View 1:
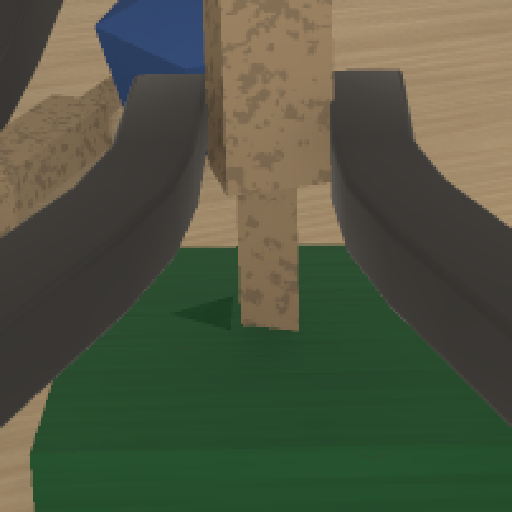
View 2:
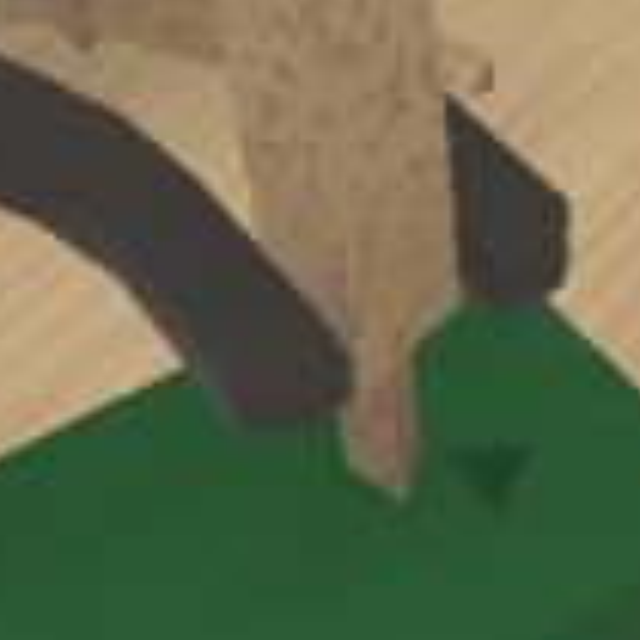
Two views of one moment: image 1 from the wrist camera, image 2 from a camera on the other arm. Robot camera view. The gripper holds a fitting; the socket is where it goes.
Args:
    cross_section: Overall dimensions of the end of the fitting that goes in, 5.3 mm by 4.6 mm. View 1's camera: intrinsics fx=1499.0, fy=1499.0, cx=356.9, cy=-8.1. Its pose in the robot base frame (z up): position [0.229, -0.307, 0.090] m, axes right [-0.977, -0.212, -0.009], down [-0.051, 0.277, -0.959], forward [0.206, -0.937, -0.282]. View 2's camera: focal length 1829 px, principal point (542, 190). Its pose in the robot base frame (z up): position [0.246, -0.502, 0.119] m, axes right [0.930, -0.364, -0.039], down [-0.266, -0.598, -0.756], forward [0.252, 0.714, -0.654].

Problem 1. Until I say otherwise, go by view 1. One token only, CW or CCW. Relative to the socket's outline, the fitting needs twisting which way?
CW
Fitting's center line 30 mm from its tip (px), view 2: (342, 119)
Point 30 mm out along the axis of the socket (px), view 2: (461, 120)
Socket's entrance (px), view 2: (491, 468)

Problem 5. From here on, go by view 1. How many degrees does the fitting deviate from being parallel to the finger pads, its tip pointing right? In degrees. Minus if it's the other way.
0
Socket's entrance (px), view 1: (211, 312)
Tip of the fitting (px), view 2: (391, 470)
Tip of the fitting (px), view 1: (274, 319)
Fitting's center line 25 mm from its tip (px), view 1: (267, 50)
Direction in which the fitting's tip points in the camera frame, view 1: [0.01, 0.96, 0.28]
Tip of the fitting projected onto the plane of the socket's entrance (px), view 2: (392, 479)

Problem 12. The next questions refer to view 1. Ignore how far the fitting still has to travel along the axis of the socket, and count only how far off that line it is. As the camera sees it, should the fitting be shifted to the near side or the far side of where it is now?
the far side

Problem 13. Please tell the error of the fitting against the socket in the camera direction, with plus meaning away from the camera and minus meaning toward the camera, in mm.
-4 mm
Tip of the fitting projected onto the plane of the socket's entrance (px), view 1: (275, 329)
